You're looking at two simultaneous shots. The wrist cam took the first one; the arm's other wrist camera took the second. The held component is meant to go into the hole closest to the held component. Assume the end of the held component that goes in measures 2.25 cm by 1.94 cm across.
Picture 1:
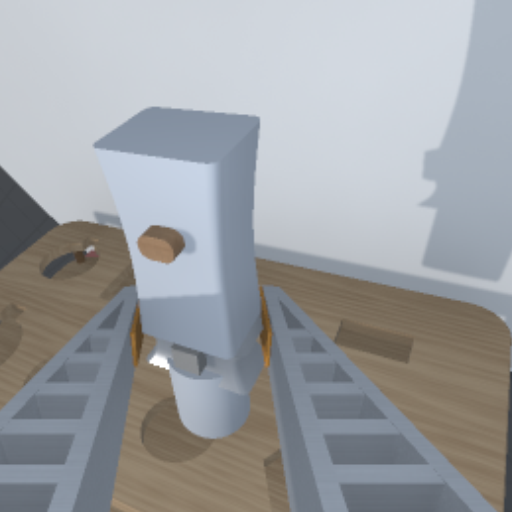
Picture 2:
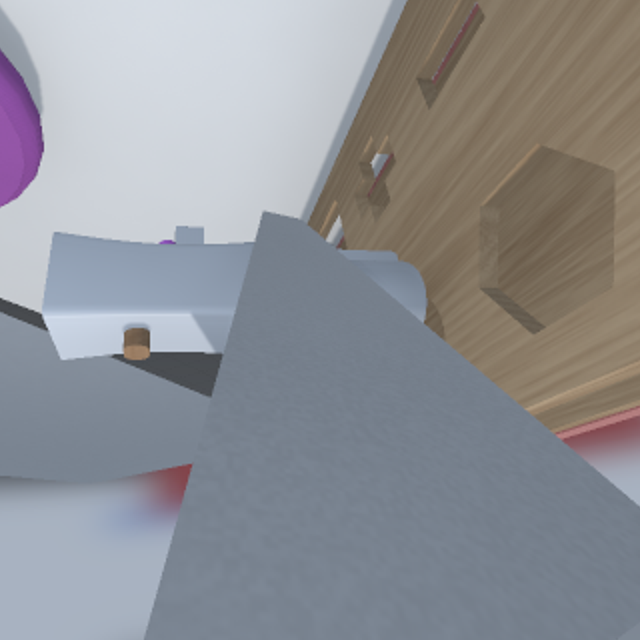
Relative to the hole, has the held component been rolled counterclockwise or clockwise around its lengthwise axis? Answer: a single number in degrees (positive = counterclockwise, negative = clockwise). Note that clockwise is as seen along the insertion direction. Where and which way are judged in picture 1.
0
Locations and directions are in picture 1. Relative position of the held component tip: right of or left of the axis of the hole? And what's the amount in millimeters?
Right, 10.6 mm
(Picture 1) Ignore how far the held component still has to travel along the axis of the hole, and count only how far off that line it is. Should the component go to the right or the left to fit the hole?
It should go to the left.
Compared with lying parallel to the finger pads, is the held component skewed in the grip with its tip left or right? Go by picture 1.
Right
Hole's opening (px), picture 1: [179, 426]
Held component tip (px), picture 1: [214, 408]
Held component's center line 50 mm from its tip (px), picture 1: [194, 260]
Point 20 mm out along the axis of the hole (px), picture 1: [168, 382]
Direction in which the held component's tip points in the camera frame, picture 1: [0.09, 0.73, 0.68]
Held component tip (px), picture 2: [404, 302]
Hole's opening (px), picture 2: [418, 338]
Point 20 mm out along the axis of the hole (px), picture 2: [343, 339]
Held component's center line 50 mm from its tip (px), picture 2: [189, 300]
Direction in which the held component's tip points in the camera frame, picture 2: [0.97, 0.01, 0.23]
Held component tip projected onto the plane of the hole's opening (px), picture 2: [431, 302]
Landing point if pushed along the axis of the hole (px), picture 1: [216, 423]
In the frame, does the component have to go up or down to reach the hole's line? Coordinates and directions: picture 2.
It has to go down in the frame.
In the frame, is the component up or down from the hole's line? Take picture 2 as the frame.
It's up from the line in the frame.
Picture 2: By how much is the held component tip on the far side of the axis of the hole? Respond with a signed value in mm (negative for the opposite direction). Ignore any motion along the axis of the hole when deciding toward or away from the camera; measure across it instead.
-6.2
